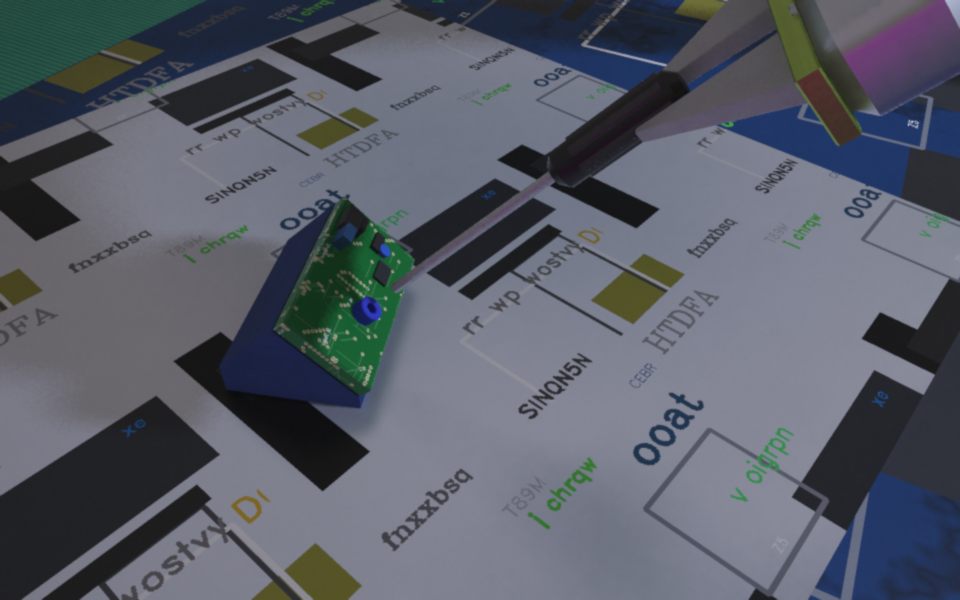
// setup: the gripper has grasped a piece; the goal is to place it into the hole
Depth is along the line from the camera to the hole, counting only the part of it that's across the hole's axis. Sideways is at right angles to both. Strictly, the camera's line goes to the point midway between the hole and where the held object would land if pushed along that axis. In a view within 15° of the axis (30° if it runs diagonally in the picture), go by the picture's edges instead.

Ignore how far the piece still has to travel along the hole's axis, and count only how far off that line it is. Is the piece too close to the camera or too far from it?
Too far

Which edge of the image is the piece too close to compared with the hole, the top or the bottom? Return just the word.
top

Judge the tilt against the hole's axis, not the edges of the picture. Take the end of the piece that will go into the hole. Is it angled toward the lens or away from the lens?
Toward the lens

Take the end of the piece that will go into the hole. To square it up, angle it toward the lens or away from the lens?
Away from the lens

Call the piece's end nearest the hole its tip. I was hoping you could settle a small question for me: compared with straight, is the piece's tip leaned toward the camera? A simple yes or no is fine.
Yes

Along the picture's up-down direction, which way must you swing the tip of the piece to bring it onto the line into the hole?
Upward
